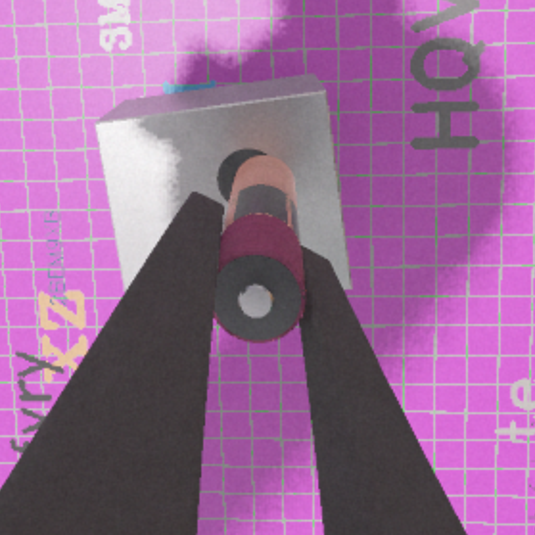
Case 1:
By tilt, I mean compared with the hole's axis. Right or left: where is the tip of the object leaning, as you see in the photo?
right
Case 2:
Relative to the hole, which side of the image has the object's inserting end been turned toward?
Right
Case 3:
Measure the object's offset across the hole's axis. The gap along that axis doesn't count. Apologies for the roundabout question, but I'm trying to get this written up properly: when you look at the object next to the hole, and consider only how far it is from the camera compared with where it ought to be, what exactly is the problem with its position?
It's too far from the camera
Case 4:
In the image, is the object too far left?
No
